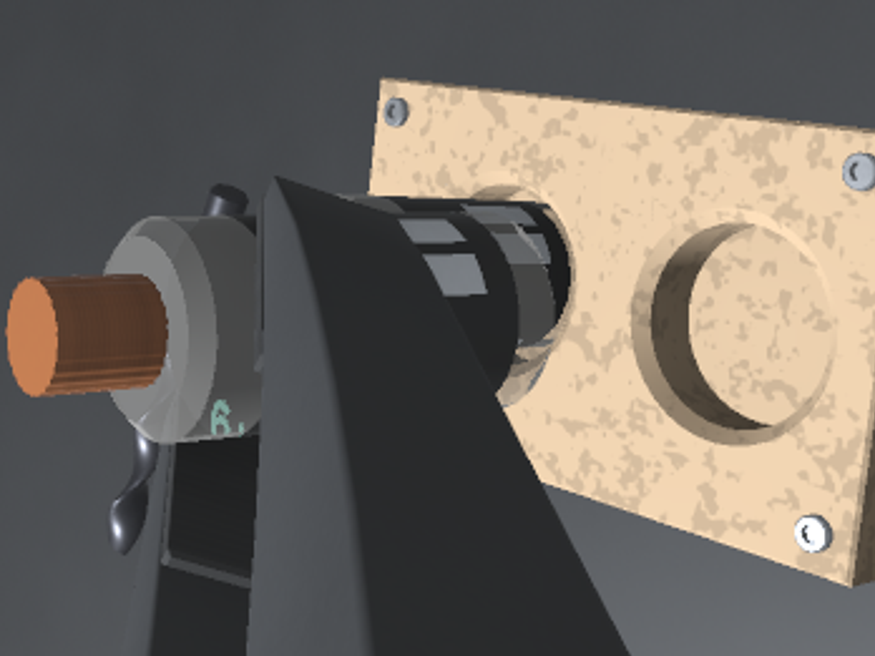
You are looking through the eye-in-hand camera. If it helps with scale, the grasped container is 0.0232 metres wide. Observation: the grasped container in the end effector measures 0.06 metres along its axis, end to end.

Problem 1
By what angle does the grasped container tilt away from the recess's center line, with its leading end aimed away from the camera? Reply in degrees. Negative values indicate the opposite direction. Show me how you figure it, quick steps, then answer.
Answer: Leading end at (497, 309)
50 mm back along its center line: (123, 331)
If it were straight, that would be at (157, 319)
The difference has a component of 37.8 px further from the camera
At about 5.99 px/mm, that's 37.8 / 5.99 = 6.3 mm
Its back end leans asin(6.3 / 50) = 7° that way, so its leading end points nearer to the camera
Answer: -7
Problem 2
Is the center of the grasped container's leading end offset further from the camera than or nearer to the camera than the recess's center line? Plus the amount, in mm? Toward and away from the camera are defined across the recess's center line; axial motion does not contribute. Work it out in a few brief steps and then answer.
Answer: Leading end at (497, 309), recess at (728, 326)
Gap along the axis ≈ 45.4 mm
Pushed straight in, it lands at (718, 302)
Its miss has a component of 8.3 px further from the camera
Scale that way ≈ 6.36 px/mm
Offset = 8.3 / 6.36 = 1.3 mm
Answer: 1.3 mm further
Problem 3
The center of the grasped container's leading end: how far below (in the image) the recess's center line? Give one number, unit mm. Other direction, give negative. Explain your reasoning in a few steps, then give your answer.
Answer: Leading end at (497, 309), recess at (728, 326)
Gap along the axis ≈ 45.4 mm
Pushed straight in, it lands at (718, 302)
Its miss has a component of 23.9 px toward the top of the picture
Scale that way ≈ 7.38 px/mm
Offset = 23.9 / 7.38 = 3.2 mm
Answer: -3.2
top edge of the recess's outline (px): (721, 222)
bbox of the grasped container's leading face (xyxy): [445, 228, 554, 390]
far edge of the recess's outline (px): (642, 329)
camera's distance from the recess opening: 22.7 cm
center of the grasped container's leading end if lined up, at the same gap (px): (507, 336)
